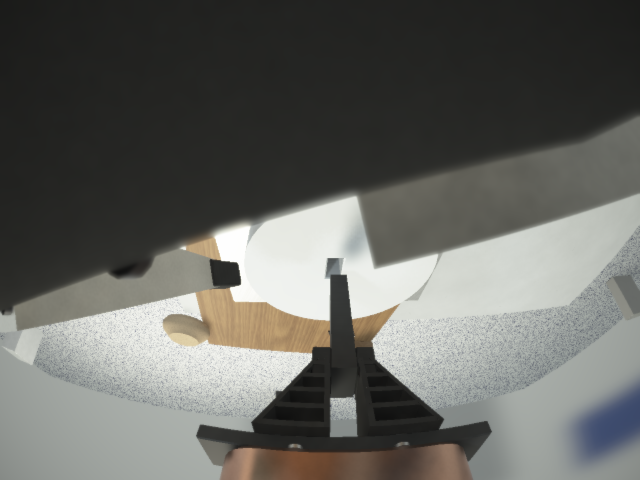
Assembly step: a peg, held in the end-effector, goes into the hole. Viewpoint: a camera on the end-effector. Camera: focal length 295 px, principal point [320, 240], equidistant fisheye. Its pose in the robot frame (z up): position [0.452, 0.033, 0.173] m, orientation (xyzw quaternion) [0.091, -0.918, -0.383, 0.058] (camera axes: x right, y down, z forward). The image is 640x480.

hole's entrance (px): [334, 269]
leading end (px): [338, 288]
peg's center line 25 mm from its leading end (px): [339, 310]
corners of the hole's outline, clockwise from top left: [327, 258], [344, 259], [340, 278], [325, 278]
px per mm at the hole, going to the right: 1.4
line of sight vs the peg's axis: 32°
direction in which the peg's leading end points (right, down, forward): [0.02, -0.38, 0.93]
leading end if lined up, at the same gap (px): [336, 288]
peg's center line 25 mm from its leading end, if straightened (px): [341, 321]
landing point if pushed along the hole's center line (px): [336, 268]
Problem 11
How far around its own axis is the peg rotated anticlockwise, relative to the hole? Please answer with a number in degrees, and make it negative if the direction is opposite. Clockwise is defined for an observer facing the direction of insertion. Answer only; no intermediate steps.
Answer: +3
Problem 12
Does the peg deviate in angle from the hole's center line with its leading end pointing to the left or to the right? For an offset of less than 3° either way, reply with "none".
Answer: none
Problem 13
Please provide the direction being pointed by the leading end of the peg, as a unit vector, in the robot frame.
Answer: [-0.14, 0.37, -0.92]
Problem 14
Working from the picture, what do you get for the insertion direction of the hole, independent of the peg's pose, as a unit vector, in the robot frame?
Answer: [0.00, 0.00, -1.00]
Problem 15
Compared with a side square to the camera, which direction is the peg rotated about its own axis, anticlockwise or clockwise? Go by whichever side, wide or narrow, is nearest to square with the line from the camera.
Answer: clockwise
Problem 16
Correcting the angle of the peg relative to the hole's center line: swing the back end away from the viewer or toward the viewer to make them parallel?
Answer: away
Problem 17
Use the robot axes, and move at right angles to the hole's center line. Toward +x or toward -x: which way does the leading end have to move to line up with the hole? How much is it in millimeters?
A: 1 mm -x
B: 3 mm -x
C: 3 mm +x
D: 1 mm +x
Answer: D
